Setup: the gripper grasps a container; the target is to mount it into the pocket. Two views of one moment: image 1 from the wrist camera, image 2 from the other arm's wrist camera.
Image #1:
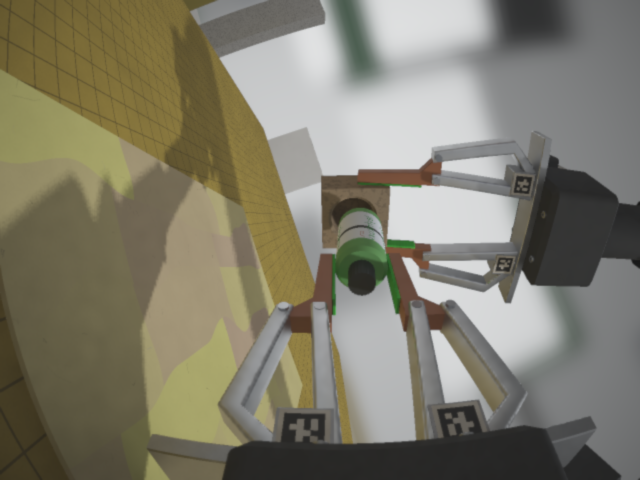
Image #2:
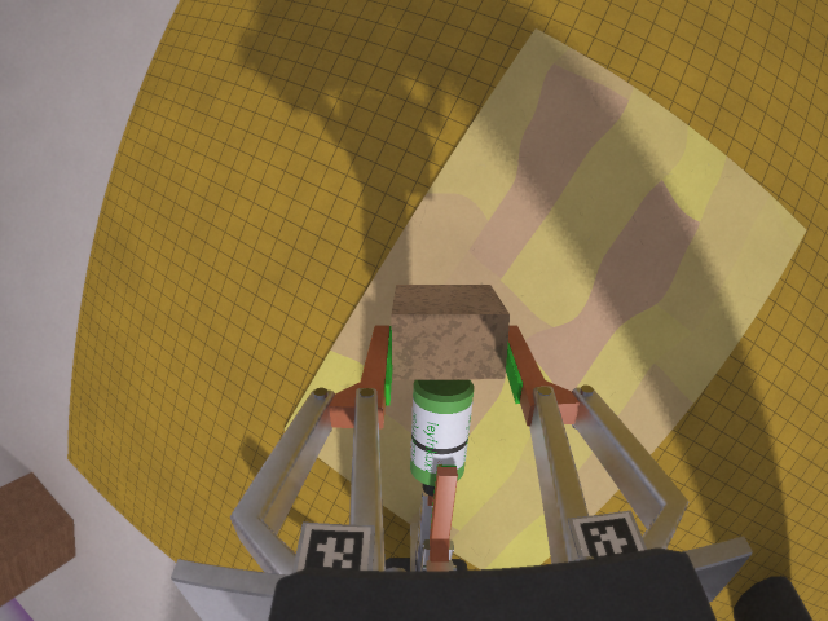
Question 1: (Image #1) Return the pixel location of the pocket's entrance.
(353, 218)

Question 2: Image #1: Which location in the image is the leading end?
(359, 226)

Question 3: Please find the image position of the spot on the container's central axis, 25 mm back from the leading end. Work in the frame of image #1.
(360, 244)

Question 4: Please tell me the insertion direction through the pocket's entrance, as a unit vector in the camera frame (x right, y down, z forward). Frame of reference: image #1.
[0.00, -0.49, 0.87]

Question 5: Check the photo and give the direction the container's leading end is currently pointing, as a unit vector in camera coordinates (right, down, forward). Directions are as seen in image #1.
[0.08, -0.46, 0.88]

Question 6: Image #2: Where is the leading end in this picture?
(444, 381)

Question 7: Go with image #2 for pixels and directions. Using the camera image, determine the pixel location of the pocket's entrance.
(444, 356)

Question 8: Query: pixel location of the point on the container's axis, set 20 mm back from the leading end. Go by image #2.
(441, 418)

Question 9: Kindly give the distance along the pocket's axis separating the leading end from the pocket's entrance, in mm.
10.9

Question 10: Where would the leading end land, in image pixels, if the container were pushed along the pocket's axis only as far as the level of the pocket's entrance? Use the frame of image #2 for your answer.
(444, 359)

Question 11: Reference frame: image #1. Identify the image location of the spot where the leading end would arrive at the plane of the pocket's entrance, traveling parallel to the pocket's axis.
(358, 218)

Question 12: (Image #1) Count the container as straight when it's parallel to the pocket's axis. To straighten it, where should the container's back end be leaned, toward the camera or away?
It should be leaned away from the camera.

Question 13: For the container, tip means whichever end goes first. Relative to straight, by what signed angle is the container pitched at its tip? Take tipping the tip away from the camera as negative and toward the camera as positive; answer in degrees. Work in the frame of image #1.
-3°

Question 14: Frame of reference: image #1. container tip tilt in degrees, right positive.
4

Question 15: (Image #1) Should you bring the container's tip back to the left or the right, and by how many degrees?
The left, 4°
